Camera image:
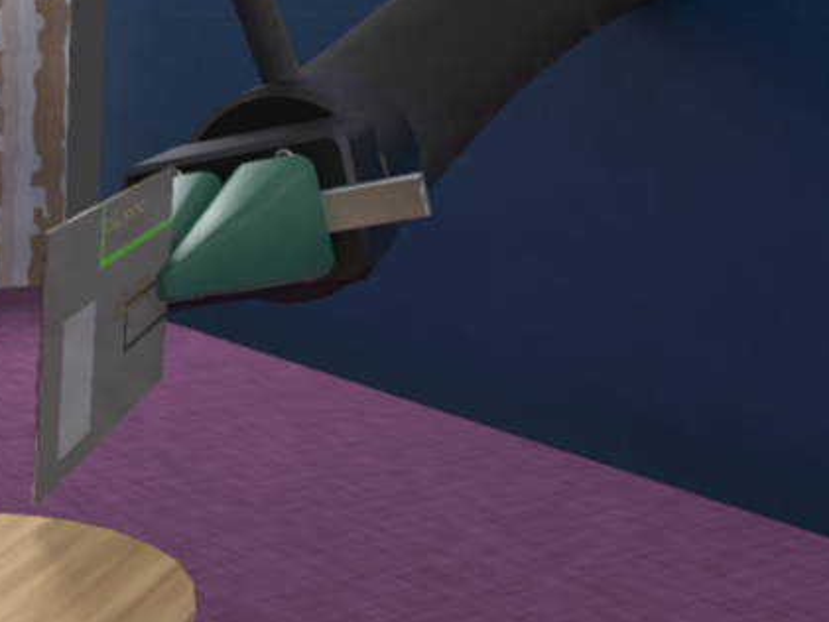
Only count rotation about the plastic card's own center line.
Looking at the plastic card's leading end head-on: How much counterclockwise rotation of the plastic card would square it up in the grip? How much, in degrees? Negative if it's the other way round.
16
